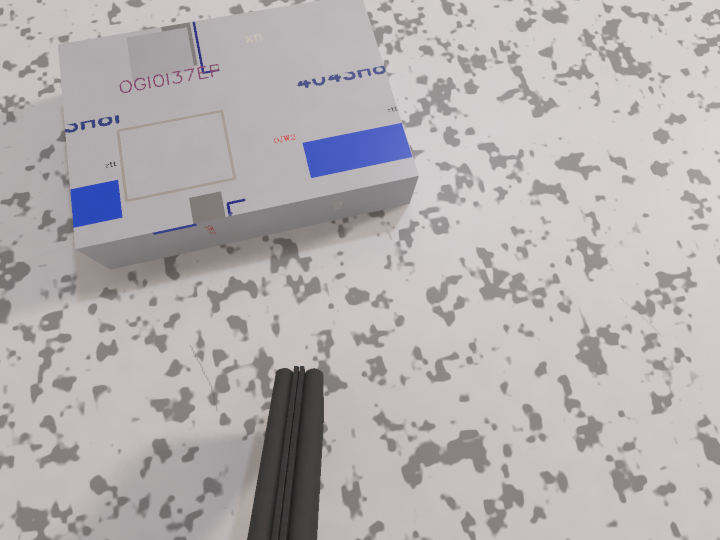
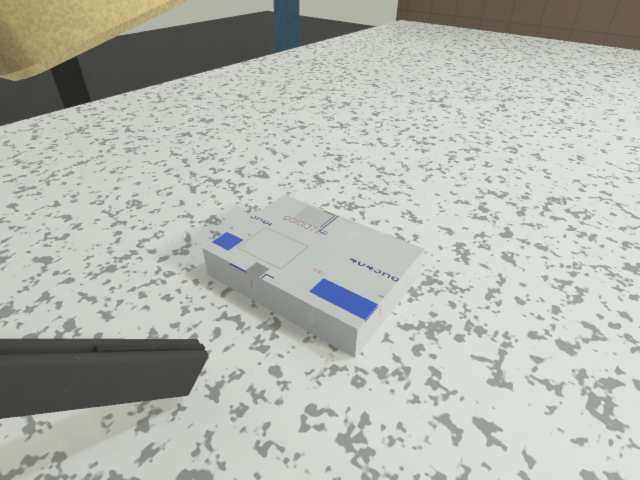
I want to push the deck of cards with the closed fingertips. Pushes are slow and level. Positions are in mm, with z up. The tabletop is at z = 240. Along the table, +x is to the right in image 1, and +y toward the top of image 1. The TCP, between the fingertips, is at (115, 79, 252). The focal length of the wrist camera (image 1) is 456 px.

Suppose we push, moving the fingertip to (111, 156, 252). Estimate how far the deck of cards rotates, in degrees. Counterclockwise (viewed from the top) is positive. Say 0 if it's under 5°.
27
